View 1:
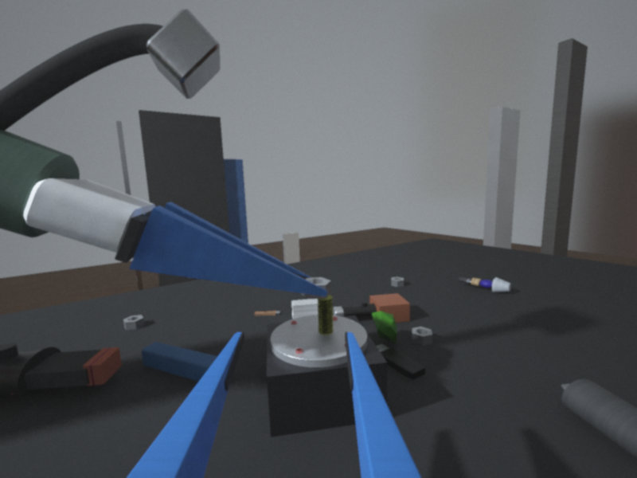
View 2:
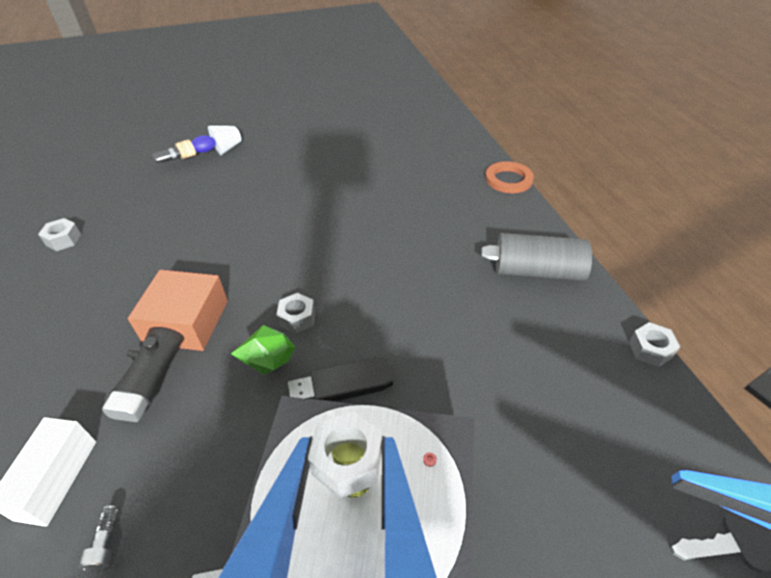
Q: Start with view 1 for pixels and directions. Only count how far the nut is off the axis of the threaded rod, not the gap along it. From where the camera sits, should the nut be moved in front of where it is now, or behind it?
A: behind
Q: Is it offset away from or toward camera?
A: Toward
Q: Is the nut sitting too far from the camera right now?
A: No
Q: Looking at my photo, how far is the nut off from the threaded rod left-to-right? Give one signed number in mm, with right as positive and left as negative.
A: -6.5 mm
